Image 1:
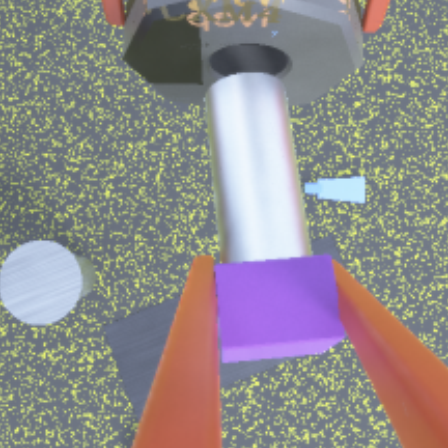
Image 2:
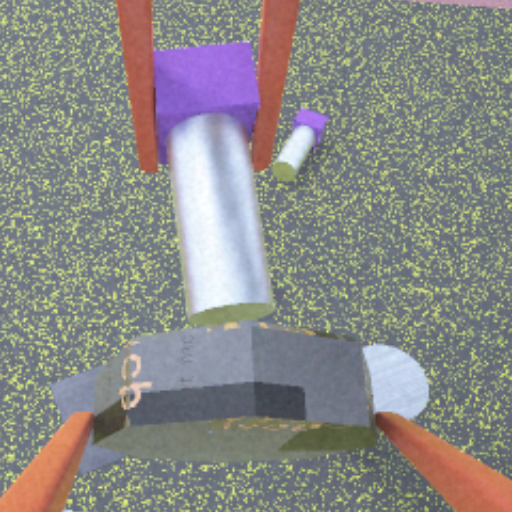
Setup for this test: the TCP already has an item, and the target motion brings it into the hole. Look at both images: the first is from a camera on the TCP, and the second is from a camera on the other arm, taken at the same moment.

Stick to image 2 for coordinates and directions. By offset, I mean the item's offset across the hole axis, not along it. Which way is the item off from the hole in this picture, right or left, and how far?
Right, 1.7 mm
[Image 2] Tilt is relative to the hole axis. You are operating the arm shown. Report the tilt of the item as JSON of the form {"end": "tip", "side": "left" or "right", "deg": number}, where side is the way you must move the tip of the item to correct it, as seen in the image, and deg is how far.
{"end": "tip", "side": "left", "deg": 6}
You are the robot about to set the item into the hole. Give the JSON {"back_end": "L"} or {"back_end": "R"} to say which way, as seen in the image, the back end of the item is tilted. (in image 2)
{"back_end": "L"}
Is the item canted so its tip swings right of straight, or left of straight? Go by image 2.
Right
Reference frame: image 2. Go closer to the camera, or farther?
Farther.
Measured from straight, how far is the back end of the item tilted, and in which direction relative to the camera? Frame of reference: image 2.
8°, toward the camera
